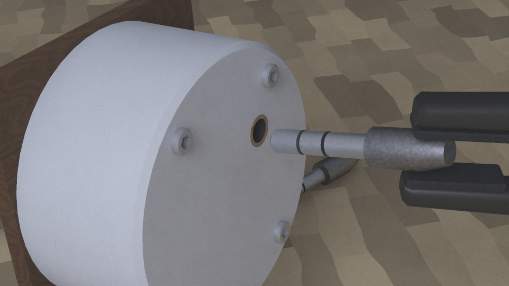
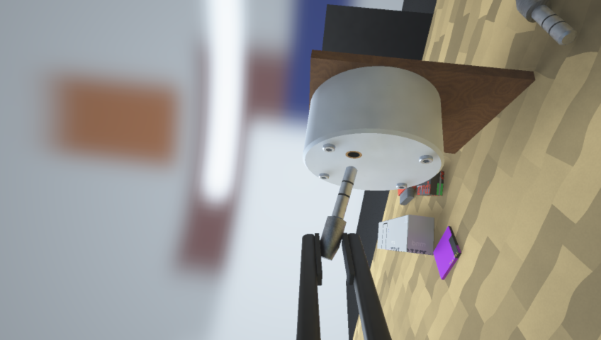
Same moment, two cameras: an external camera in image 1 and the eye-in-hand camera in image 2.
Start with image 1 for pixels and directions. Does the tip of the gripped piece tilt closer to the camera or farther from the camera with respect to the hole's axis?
Farther
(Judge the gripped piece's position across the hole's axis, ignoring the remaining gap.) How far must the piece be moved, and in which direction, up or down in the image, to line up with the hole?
2 mm up
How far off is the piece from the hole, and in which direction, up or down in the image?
2 mm down
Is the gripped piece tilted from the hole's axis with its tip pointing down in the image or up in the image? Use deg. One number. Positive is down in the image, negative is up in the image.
8
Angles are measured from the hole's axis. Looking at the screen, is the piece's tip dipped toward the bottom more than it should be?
Yes
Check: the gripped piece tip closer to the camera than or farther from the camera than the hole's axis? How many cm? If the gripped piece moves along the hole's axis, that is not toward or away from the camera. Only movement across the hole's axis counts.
0.2 cm closer
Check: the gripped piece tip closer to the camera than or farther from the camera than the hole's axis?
Closer
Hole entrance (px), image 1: (259, 130)
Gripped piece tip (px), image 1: (275, 140)
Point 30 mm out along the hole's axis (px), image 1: (359, 154)
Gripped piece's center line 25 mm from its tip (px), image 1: (356, 145)
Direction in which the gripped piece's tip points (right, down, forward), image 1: [-0.79, -0.05, 0.61]
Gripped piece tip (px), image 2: (352, 167)
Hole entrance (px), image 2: (353, 154)
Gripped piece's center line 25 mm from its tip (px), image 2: (339, 210)
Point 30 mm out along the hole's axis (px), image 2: (349, 207)
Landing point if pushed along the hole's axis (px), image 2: (353, 156)
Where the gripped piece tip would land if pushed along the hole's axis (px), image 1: (254, 135)
